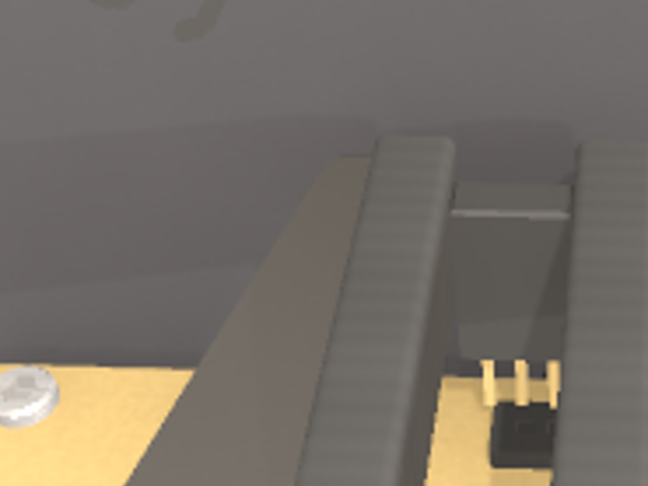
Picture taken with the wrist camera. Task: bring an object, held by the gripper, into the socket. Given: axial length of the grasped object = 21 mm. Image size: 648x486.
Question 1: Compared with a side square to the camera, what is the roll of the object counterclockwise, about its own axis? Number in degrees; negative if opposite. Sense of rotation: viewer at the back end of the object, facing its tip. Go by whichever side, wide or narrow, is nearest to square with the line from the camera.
-6.5
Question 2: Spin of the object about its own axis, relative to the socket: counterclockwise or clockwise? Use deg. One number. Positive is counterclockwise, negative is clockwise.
0.0
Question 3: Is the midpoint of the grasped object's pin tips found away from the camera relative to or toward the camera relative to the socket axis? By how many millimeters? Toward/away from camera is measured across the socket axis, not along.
Away, 3 mm
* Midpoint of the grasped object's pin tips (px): [522, 402]
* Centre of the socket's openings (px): [557, 427]
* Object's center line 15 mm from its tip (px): [516, 264]
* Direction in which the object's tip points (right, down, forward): [0.00, 0.75, 0.66]
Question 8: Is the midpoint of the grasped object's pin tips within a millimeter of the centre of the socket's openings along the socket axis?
Yes
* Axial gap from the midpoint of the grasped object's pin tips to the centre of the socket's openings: 0 mm
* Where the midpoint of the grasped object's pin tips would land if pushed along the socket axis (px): [522, 403]
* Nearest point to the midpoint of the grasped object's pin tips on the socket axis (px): [557, 426]
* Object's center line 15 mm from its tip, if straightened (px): [515, 264]
